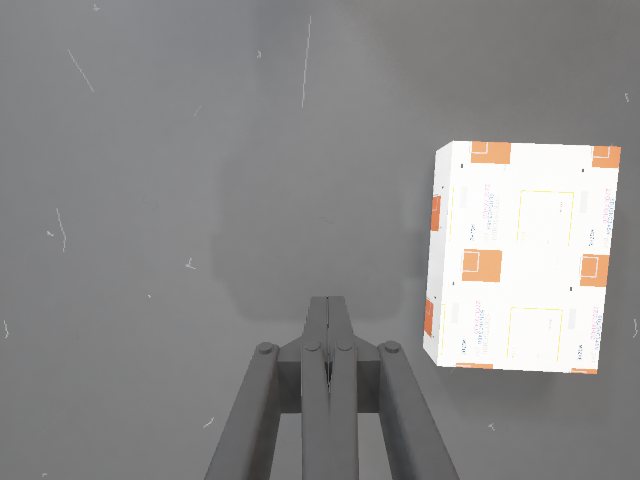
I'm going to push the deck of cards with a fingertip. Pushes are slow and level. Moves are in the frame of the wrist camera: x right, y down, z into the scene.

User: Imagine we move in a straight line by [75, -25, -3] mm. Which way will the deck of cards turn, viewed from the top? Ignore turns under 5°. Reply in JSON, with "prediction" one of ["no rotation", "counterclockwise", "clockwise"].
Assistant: {"prediction": "no rotation"}
